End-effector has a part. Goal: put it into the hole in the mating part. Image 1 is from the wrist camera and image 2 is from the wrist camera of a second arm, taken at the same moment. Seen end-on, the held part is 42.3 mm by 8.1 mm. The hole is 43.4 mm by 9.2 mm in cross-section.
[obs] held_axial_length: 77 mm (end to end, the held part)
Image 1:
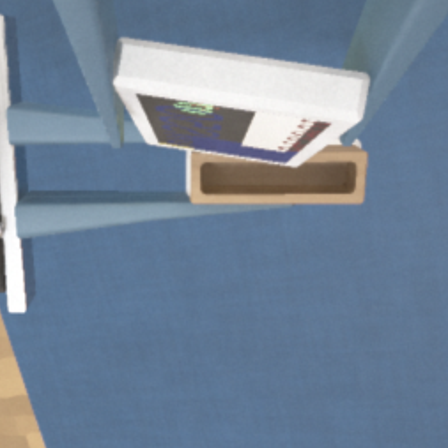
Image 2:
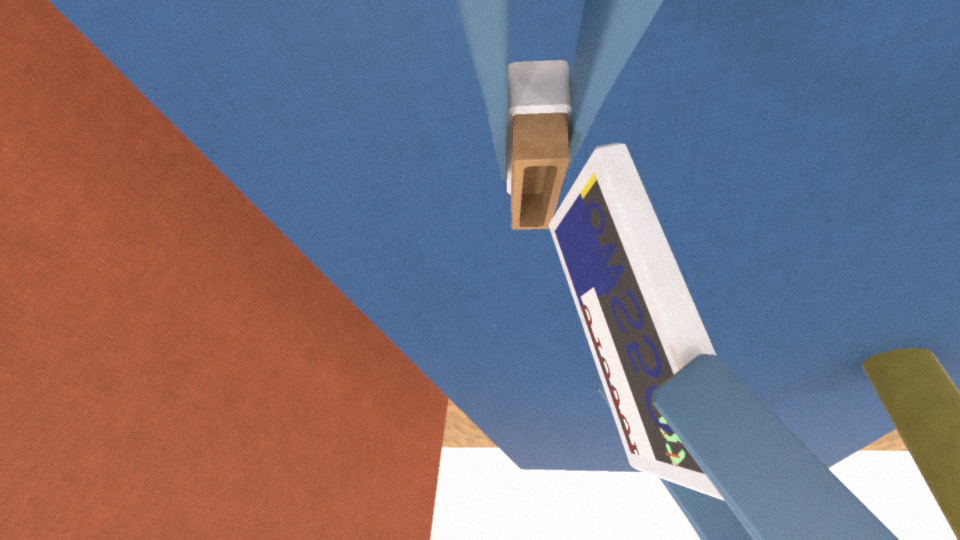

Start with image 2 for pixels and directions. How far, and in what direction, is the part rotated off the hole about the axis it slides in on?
9 degrees clockwise

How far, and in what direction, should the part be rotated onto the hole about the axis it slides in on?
9 degrees counterclockwise

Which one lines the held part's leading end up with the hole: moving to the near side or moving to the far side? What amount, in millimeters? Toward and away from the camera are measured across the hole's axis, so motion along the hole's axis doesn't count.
far side, 13.6 mm

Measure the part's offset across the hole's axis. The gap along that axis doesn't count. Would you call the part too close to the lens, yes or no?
Yes

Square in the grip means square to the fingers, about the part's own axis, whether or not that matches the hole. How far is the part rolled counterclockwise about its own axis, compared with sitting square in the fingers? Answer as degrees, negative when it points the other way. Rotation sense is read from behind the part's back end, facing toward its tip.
-10

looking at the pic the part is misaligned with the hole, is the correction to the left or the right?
to the left

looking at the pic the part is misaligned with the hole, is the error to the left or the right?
to the right
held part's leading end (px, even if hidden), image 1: (223, 141)
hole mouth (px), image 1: (277, 178)
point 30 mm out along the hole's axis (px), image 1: (289, 200)
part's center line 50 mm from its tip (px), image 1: (231, 107)
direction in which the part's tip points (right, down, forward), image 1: [0.09, -0.08, 0.99]
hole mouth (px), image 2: (535, 201)
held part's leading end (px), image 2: (578, 187)
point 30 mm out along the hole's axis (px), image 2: (539, 292)
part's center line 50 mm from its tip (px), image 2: (645, 364)
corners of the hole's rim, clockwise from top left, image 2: (524, 166), (558, 165), (543, 226), (518, 227)
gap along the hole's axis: 3.5 mm
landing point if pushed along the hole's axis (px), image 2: (578, 176)
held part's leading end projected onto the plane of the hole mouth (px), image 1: (223, 139)
